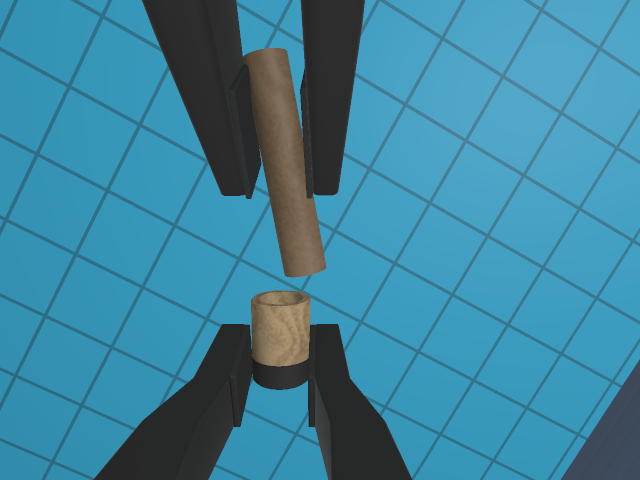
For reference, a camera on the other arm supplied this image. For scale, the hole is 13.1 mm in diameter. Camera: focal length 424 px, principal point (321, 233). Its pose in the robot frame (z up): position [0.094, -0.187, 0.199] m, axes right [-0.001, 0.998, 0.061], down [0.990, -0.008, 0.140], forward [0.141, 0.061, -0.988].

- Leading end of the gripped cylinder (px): (305, 270)
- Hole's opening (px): (280, 297)
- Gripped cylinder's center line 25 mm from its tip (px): (288, 181)
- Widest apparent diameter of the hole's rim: 45 px
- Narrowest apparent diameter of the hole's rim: 13 px
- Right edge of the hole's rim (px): (303, 297)
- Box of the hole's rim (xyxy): [258, 291, 303, 304]
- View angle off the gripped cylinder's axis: 77°
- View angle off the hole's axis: 74°
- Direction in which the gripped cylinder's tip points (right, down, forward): [0.18, 0.97, 0.14]
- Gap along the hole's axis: 9.2 mm
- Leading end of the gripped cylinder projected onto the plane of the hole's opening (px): (305, 303)
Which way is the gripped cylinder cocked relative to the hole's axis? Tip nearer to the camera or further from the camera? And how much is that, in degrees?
0°
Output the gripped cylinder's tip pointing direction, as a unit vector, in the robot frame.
[0.98, 0.18, 0.01]
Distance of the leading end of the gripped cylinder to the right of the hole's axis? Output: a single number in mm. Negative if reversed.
7.1
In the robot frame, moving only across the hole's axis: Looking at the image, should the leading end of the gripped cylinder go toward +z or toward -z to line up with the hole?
-z
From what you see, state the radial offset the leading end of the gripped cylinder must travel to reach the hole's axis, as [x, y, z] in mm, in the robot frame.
[0.1, -7.1, -5.9]
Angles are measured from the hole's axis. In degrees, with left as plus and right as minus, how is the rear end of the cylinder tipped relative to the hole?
+10°
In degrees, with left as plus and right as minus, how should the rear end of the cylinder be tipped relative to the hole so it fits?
-10°
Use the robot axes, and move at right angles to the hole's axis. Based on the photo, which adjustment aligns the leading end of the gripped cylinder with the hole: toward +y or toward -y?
-y
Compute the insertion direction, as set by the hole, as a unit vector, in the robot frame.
[1.00, 0.00, 0.01]
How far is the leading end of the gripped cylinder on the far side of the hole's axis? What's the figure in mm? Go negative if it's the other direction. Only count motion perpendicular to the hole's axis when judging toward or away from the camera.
-5.9
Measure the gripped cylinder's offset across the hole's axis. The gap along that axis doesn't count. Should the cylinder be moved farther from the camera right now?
Yes
